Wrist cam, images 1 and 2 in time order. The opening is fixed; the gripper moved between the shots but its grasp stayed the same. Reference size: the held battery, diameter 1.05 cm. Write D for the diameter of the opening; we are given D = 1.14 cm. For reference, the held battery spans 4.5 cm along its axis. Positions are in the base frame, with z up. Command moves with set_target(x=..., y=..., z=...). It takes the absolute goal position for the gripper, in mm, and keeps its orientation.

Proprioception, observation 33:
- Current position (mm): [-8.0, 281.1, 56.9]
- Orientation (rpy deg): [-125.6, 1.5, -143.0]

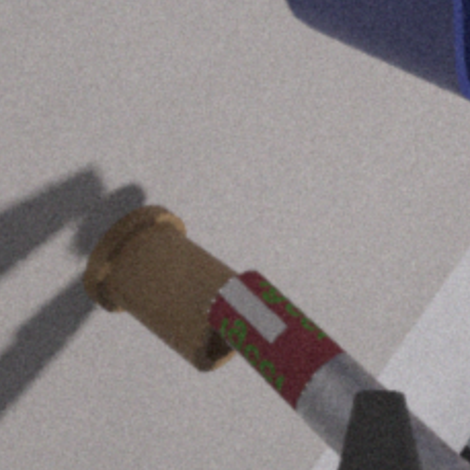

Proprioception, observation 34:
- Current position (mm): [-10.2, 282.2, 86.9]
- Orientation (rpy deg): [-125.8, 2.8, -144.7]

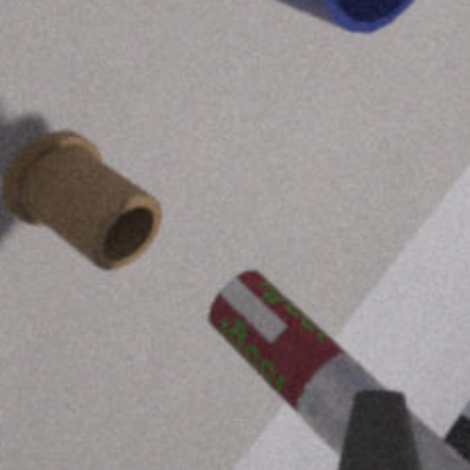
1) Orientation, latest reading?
[-125.8, 2.8, -144.7]
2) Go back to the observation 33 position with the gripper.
set_target(x=-8.0, y=281.1, z=56.9)
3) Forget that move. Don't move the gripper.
set_target(x=-10.2, y=282.2, z=86.9)
